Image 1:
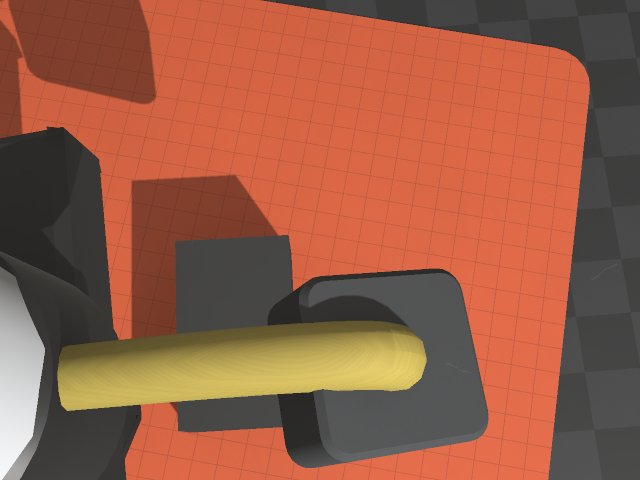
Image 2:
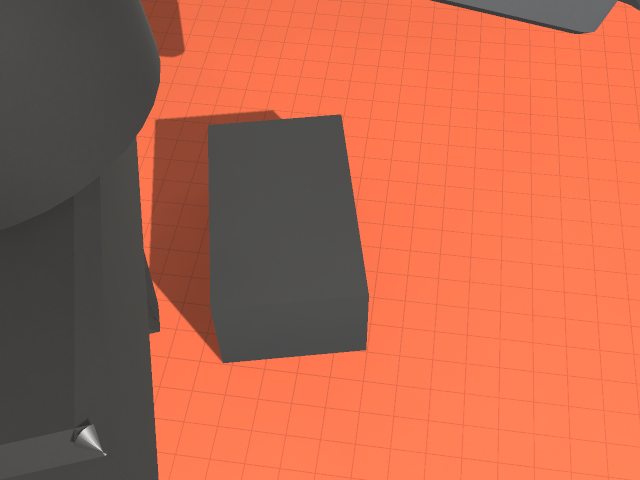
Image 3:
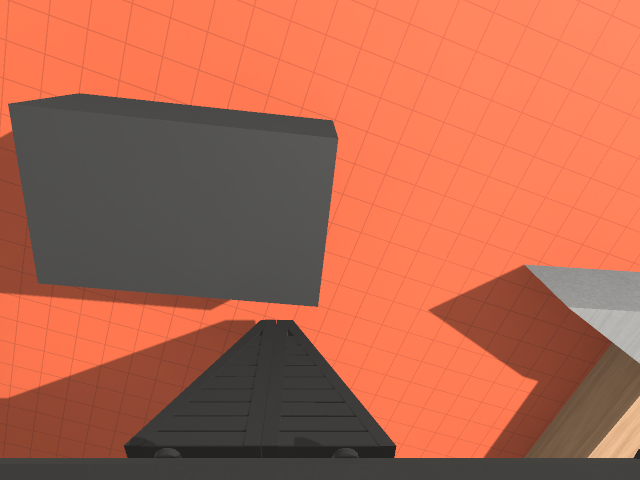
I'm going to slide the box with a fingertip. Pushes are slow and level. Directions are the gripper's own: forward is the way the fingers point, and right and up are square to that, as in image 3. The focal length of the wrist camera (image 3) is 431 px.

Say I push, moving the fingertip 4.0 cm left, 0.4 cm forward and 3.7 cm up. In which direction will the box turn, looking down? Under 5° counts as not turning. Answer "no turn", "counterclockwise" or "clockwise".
clockwise

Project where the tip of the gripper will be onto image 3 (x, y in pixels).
(127, 228)
